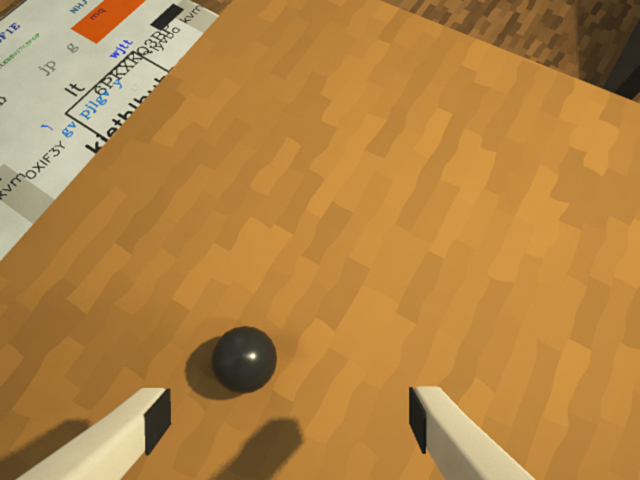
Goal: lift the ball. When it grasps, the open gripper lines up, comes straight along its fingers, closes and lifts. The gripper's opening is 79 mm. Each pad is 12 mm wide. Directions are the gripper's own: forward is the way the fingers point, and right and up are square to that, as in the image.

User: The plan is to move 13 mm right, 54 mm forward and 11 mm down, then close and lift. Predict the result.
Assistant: A finger hits the ball on the way in.

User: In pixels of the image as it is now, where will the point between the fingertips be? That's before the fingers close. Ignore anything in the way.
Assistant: (327, 376)

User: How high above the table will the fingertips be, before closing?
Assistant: 14 mm

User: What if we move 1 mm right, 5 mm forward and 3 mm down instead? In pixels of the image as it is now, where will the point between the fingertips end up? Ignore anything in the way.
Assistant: (293, 408)

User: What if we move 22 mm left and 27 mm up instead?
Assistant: (222, 326)

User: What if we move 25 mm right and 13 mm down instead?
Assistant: (363, 441)
